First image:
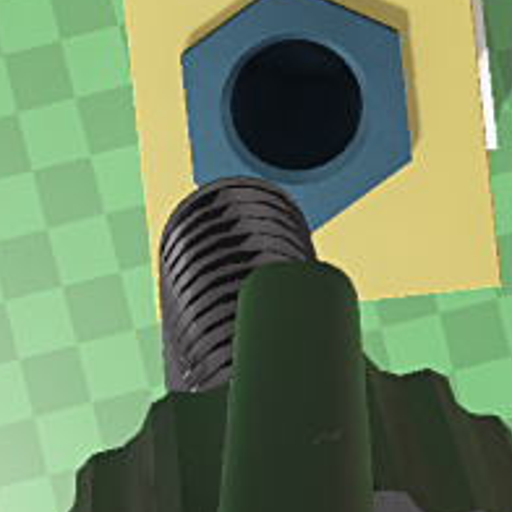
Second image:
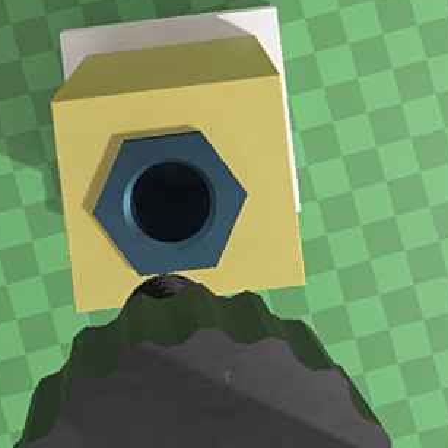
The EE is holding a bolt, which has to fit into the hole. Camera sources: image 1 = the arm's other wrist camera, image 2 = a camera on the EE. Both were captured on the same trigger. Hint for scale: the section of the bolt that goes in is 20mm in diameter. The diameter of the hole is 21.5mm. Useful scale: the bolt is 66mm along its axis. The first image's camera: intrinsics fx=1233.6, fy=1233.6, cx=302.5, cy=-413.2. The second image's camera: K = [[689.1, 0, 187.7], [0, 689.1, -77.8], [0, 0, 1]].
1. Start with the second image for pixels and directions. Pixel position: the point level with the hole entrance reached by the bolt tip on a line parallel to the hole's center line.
(171, 234)
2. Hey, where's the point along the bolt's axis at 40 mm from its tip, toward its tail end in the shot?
(186, 433)
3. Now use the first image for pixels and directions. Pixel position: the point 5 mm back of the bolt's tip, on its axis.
(237, 269)
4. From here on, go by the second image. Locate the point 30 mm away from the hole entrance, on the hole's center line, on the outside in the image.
(167, 259)
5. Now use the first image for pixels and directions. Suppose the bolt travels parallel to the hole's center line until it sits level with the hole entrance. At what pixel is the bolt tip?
(247, 110)
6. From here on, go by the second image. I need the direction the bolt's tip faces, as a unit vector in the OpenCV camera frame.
[-0.10, 0.17, 0.98]
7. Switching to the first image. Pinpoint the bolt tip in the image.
(233, 244)
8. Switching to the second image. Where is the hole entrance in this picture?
(170, 204)
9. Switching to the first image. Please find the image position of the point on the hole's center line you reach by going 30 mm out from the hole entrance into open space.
(295, 202)
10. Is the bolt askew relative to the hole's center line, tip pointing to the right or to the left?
left
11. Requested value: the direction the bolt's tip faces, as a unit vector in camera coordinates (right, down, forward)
[-0.16, -0.10, 0.98]
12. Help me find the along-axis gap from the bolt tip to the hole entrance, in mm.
40.5 mm
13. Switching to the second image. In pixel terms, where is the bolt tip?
(167, 323)
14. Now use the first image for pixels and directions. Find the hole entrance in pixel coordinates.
(296, 109)
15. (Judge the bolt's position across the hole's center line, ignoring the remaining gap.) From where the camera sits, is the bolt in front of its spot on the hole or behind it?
behind
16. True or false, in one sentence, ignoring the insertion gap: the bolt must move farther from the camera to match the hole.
False, it must not move farther from the camera.
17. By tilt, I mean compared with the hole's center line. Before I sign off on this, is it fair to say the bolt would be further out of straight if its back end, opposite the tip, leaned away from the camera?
Yes
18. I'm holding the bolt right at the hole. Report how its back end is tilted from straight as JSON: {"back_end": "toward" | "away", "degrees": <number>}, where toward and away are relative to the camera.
{"back_end": "away", "degrees": 5.1}
